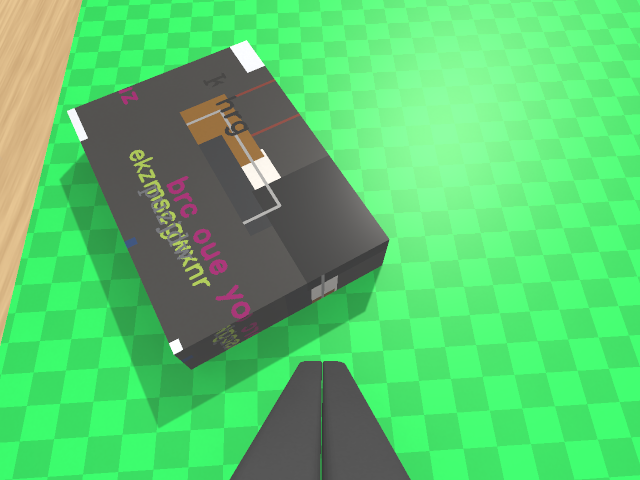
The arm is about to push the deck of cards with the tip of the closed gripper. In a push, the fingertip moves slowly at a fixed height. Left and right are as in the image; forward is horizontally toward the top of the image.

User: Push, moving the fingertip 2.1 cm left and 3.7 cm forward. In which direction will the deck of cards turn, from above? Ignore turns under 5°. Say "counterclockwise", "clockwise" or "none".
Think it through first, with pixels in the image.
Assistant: The push goes from (322, 366) to (252, 243).
In the image, it goes mostly up.
The center of mass is at (222, 187). Projected to the push's height, it's at (223, 192).
The push's line passes through the center of mass.
Pushing up, through the center of mass, slides it with almost no turn.
Answer: none
